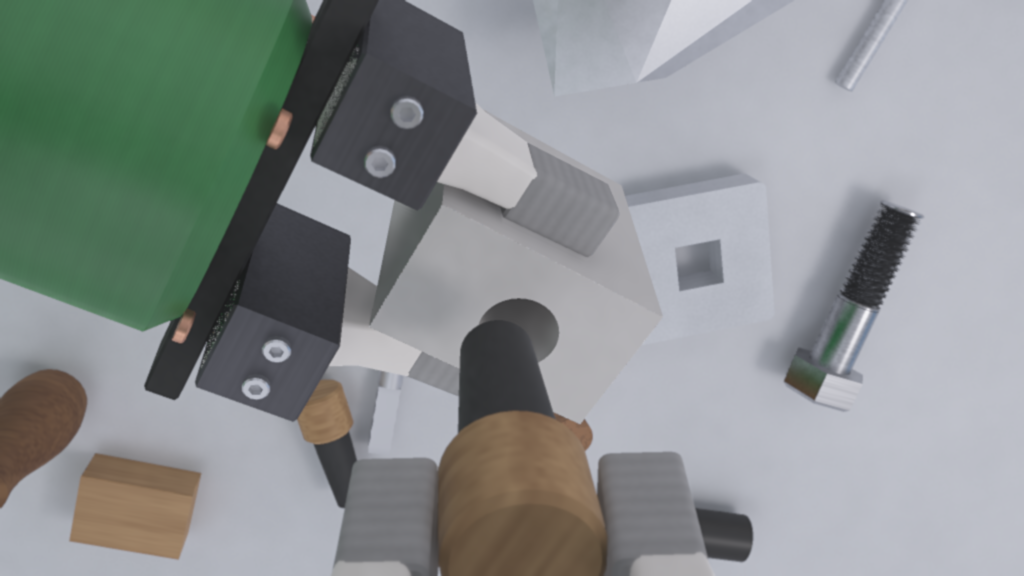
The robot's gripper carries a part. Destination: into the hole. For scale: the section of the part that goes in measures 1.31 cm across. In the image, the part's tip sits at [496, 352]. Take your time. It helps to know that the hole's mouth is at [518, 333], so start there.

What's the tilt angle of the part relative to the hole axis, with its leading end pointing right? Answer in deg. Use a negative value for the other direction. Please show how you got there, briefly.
Leading end at [496, 352]
30 mm back along its center line: [513, 476]
If it were straight, that would be at [499, 491]
The difference has a component of 14.6 px right
At about 8.28 px/mm, that's 14.6 / 8.28 = 1.8 mm
Its rear end leans asin(1.8 / 30) = 3° that way, so its leading end points left
Answer: -3

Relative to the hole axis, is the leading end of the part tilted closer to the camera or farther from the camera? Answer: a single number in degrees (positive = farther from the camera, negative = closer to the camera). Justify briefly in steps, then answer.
Leading end at [496, 352]
30 mm back along its center line: [513, 476]
If it were straight, that would be at [499, 491]
The difference has a component of 13.8 px closer to the camera
At about 6.29 px/mm, that's 13.8 / 6.29 = 2.2 mm
Its rear end leans asin(2.2 / 30) = 4° that way, so its leading end points farther from the camera
Answer: 4

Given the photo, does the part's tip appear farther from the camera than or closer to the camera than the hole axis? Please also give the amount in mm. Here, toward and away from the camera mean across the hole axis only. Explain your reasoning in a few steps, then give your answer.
Leading end at [496, 352], hole at [518, 333]
Gap along the axis ≈ 11.0 mm
Pushed straight in, it lands at [495, 313]
Its miss has a component of 20.7 px closer to the camera
Scale that way ≈ 5.26 px/mm
Offset = 20.7 / 5.26 = 3.9 mm
Answer: closer, 3.9 mm
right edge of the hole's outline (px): [559, 331]
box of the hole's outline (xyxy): [477, 298, 559, 367]
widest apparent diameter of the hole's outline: 82 px
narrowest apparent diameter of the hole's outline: 69 px
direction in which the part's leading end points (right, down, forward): [-0.08, -0.43, 0.90]
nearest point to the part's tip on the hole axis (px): [520, 373]
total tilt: 5°
